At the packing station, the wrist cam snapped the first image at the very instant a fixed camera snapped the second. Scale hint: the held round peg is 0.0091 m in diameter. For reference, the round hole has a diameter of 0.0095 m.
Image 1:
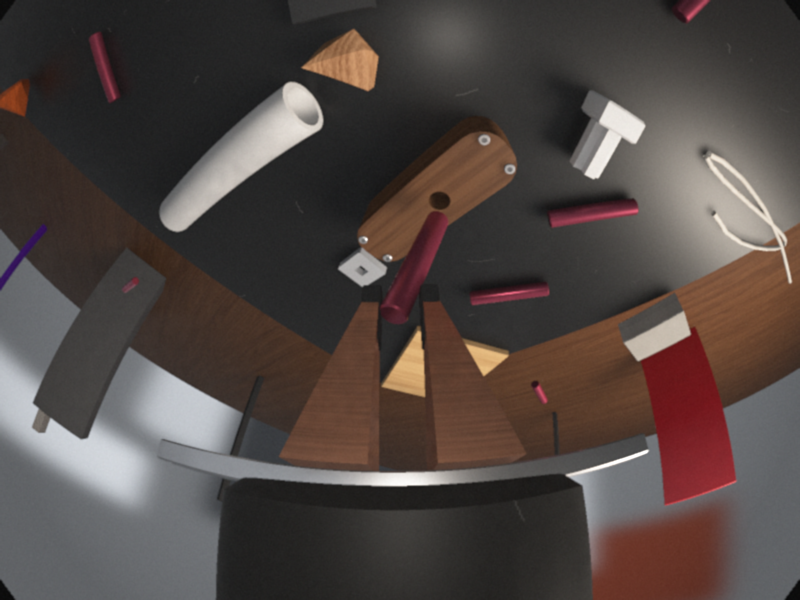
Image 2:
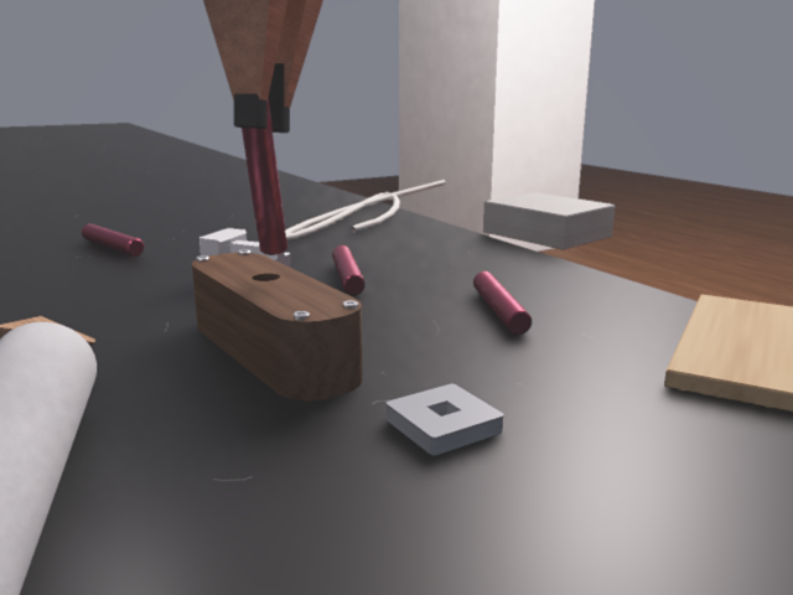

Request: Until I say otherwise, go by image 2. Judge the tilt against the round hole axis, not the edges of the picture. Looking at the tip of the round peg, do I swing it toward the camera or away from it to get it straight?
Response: Toward
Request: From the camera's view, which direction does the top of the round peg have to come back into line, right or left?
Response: Right
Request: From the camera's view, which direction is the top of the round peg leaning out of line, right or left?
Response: Left
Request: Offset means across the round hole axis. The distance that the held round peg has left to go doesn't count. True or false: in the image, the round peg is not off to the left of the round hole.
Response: True
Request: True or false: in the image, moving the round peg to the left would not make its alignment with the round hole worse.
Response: True
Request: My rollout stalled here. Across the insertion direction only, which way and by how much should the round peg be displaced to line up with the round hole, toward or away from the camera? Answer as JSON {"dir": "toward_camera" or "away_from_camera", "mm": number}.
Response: {"dir": "away_from_camera", "mm": 1.3}
